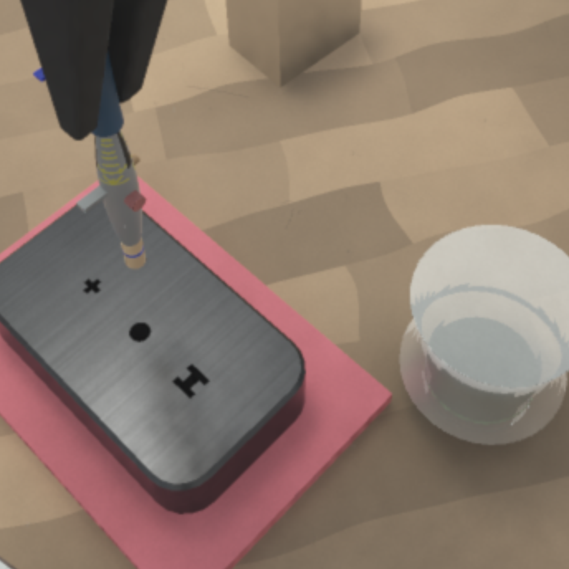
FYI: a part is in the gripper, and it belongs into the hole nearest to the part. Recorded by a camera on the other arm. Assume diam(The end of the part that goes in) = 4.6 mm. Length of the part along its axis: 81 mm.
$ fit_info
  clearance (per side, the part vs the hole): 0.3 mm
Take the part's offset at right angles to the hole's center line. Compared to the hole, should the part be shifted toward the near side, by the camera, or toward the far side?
Toward the near side, 2.8 mm.
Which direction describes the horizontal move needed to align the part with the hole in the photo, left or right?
Left
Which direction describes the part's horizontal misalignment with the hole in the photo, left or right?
Right
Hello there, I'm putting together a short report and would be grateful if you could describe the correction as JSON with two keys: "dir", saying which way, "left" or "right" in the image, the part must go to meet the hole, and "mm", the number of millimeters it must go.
{"dir": "left", "mm": 3.0}
